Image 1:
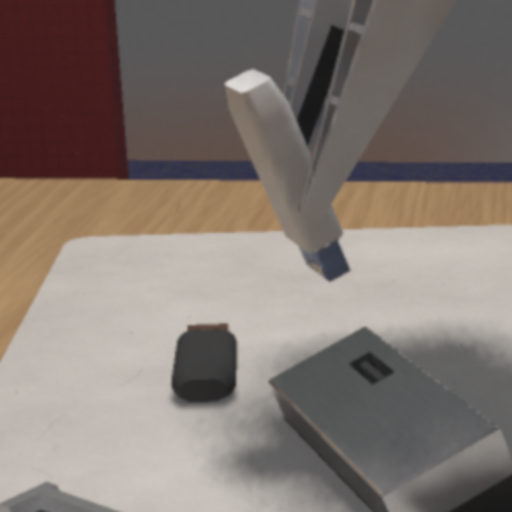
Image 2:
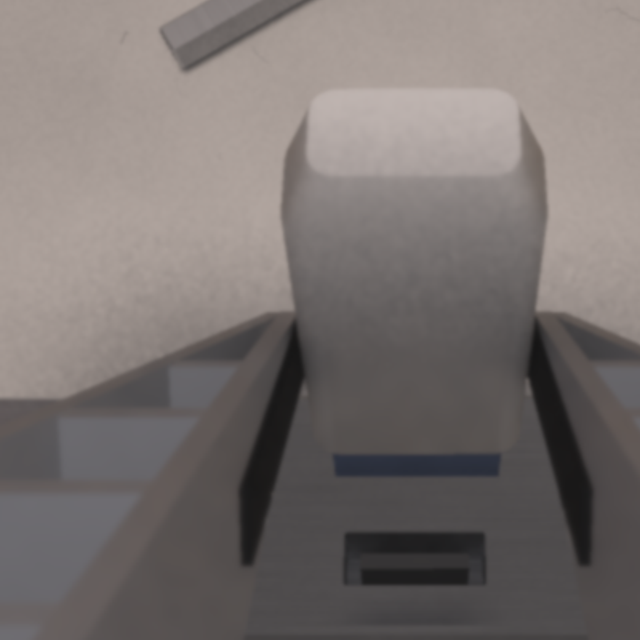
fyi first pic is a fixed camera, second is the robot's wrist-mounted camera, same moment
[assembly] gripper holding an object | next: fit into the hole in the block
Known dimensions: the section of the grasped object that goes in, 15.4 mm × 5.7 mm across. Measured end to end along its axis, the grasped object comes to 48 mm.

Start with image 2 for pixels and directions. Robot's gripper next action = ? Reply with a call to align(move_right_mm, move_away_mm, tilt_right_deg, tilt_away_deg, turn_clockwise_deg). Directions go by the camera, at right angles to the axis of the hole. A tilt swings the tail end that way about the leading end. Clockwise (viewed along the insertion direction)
align(-0.3, 0.2, 0, 0, 0)
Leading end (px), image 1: (328, 268)
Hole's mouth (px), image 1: (371, 367)
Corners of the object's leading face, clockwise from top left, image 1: (306, 265), (327, 254), (351, 271), (329, 283)
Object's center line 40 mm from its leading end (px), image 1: (261, 113)
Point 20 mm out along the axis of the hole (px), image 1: (341, 298)
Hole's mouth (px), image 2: (414, 558)
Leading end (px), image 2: (417, 450)
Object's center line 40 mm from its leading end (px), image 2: (414, 202)
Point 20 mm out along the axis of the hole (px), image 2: (414, 484)
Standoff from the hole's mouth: 28.2 mm
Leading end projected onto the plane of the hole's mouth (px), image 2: (417, 559)
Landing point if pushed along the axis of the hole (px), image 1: (371, 367)

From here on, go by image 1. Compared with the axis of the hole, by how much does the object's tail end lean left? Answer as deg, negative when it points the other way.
0
